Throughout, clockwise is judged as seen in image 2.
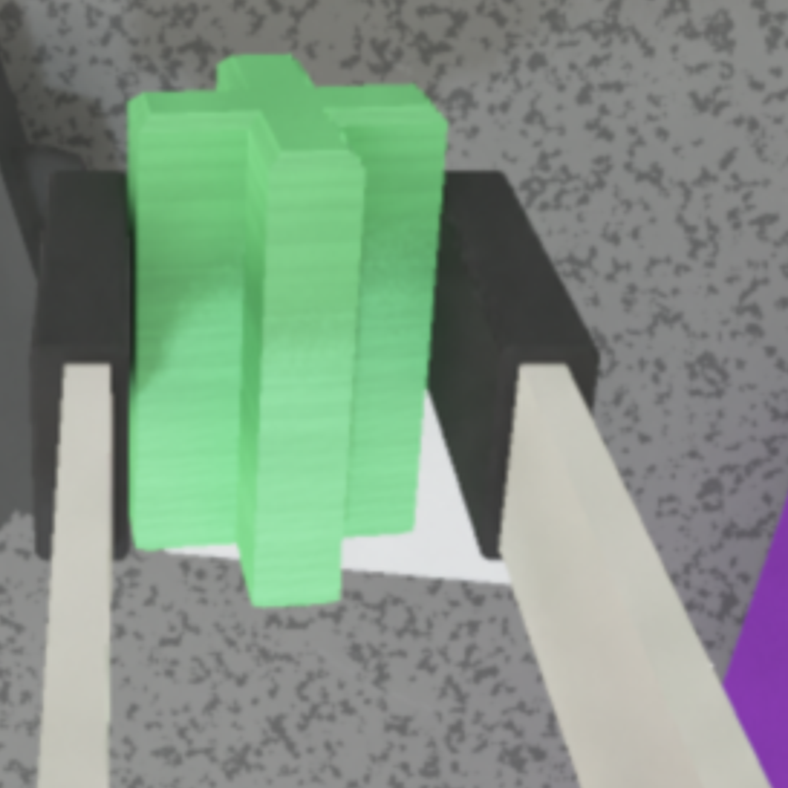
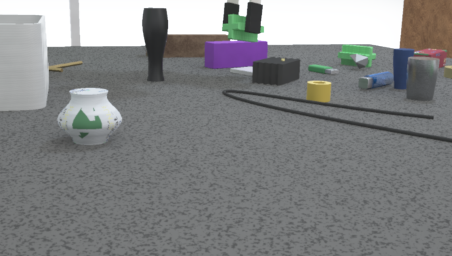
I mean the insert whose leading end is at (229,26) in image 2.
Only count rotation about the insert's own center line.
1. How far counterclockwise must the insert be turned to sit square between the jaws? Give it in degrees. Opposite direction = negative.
-5.6
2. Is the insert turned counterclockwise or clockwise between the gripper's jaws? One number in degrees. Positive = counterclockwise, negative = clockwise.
+5.6
